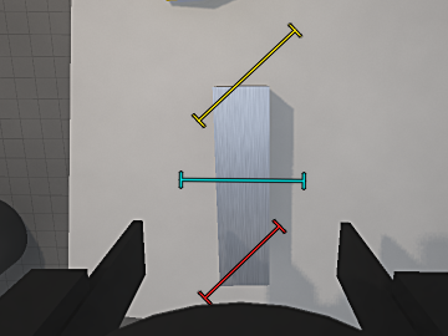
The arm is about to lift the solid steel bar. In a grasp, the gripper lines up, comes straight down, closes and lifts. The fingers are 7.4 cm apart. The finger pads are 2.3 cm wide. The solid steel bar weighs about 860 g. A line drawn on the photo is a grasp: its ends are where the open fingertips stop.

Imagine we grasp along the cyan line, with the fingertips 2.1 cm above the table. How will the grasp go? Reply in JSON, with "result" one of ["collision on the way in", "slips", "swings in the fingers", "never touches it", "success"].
{"result": "success"}
